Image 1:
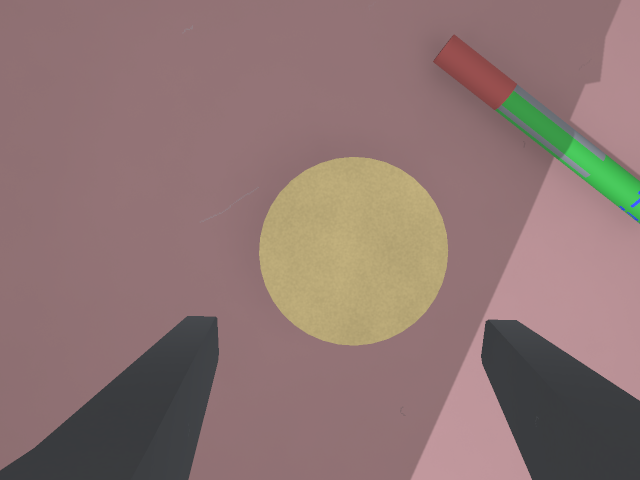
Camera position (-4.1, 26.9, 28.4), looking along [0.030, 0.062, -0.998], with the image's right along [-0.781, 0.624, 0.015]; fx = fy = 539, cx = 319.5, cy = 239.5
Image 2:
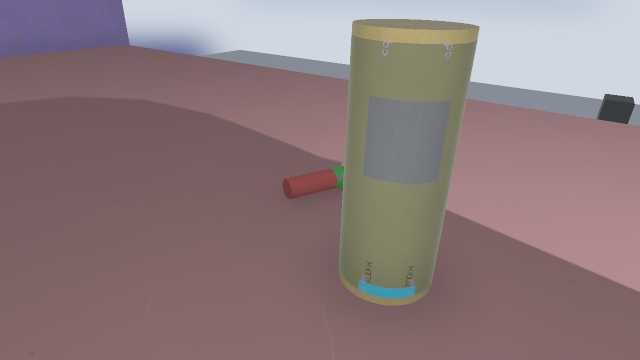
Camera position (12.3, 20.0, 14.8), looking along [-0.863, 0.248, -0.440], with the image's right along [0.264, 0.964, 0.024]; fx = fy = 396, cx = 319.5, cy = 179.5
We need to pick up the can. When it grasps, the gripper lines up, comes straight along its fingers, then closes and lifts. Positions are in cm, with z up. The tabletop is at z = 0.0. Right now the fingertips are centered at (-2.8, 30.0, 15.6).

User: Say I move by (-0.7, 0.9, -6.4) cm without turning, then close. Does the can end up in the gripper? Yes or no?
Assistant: No

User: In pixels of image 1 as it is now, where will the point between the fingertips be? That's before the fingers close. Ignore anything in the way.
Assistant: (368, 300)

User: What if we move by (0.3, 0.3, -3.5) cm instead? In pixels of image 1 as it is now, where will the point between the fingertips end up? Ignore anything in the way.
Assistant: (342, 321)

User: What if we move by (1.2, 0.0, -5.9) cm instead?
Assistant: (312, 316)

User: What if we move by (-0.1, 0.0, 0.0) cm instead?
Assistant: (353, 333)

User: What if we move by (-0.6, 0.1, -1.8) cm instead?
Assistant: (366, 308)

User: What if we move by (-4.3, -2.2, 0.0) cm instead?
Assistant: (435, 152)

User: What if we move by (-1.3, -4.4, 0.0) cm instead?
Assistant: (279, 160)

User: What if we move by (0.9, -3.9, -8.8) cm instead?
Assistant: (257, 221)
